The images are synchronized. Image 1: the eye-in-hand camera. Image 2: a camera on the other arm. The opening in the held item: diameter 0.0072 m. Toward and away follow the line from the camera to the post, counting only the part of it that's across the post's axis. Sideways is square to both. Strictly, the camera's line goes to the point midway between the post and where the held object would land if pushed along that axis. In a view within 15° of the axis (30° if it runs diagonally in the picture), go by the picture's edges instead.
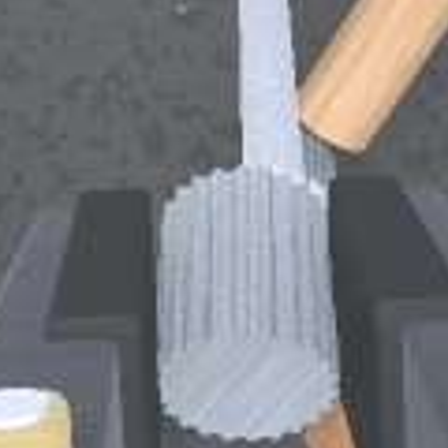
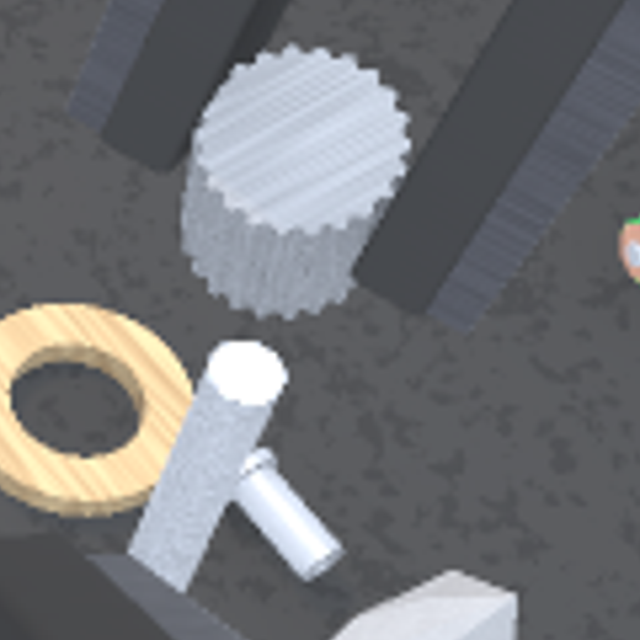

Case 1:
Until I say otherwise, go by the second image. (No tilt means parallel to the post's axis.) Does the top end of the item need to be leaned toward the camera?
No

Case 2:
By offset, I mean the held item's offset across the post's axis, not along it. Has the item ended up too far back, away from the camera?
Yes

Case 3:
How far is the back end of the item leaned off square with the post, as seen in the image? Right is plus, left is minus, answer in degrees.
-4°

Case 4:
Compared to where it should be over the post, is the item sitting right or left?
left
